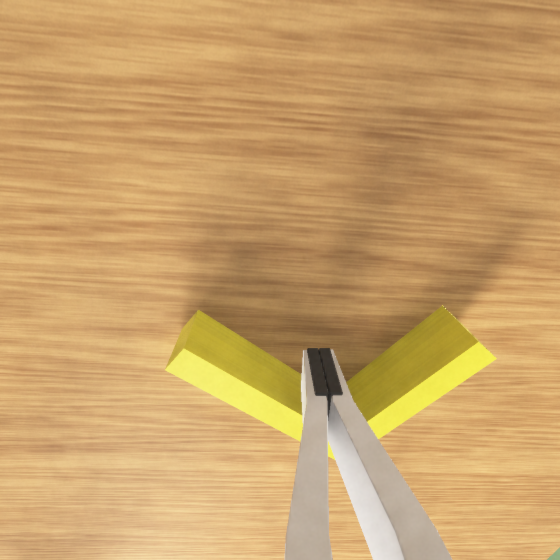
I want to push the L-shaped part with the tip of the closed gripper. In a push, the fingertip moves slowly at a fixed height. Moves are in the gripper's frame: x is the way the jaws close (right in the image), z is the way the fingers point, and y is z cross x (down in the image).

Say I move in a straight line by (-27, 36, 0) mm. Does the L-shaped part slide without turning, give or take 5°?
No.

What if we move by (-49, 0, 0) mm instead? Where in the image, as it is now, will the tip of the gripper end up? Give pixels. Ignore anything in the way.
(216, 370)

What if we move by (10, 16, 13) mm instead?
(329, 373)

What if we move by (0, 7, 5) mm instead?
(314, 372)

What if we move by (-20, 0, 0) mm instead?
(276, 369)

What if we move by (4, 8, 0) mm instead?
(324, 380)

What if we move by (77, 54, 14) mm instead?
(428, 415)

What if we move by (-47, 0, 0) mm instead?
(220, 370)

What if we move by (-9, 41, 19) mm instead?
(292, 395)
